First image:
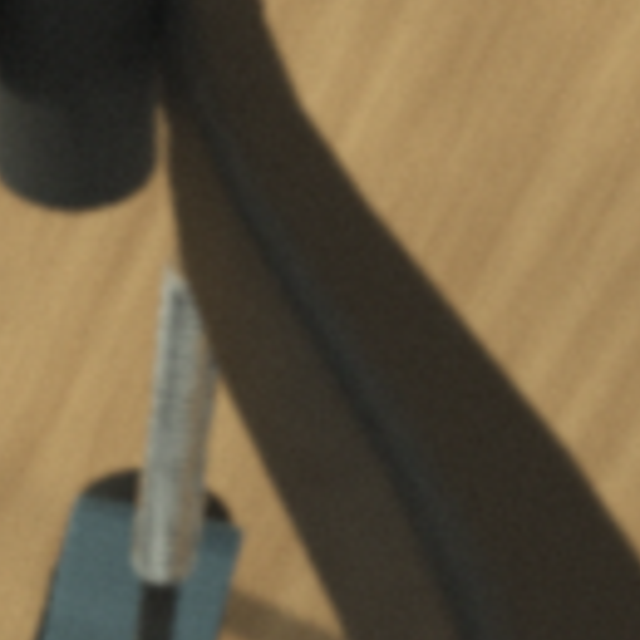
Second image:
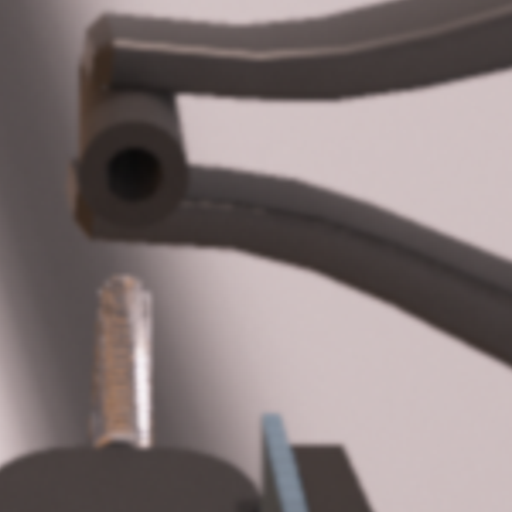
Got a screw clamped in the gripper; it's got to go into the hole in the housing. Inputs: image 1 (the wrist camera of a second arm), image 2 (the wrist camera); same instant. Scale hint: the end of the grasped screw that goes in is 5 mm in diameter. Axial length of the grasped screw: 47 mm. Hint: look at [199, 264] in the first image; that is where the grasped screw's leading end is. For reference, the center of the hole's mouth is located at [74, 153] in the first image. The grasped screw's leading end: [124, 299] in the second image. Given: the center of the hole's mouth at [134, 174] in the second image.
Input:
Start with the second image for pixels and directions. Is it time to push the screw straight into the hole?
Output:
Not yet. Swing the screw's rear end 3° to the far side, pivoting on its tip. Shift the screw 1.8 mm right and 8.7 mm to the near side. Then slide it straight in.
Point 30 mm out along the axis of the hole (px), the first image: [71, 455]
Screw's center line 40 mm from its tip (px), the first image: [157, 614]
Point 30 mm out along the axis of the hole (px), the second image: [144, 301]
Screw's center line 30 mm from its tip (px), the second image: [120, 445]
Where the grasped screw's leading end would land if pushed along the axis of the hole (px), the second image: [122, 255]
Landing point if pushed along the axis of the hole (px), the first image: [204, 153]

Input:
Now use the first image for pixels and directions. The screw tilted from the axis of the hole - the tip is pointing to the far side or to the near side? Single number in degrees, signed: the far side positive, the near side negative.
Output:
-2

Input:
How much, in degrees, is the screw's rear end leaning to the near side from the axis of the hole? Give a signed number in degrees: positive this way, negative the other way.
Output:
-2

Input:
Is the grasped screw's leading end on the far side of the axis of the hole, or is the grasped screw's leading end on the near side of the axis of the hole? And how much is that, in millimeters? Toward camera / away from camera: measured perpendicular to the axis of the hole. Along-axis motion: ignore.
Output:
Far side, 0.3 mm

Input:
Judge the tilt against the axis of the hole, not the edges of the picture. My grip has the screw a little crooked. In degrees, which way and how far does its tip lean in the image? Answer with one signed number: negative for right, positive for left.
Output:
-3°

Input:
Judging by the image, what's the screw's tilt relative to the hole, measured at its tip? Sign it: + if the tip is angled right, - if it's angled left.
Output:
3°
